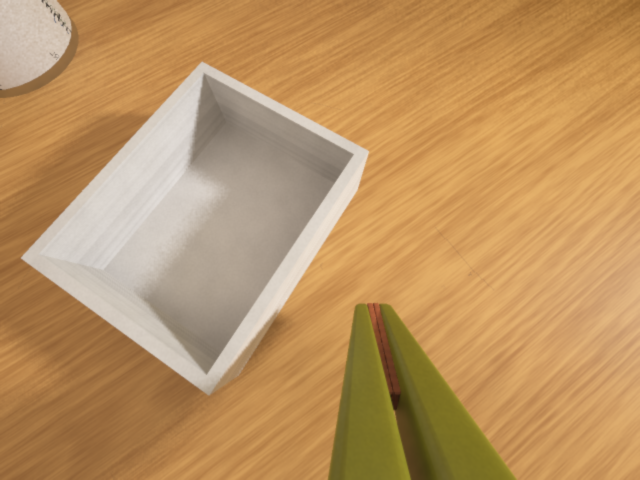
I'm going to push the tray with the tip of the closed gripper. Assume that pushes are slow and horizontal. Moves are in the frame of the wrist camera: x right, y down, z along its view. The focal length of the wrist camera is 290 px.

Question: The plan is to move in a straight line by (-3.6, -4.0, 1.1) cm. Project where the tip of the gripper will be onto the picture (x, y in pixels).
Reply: (275, 200)

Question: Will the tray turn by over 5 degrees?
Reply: Yes.

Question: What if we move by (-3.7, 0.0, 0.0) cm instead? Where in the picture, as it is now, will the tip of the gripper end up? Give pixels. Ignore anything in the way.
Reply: (267, 310)

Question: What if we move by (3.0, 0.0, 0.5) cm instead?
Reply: (448, 306)

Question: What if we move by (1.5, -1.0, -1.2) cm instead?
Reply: (427, 289)

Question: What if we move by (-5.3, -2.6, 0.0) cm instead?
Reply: (220, 235)
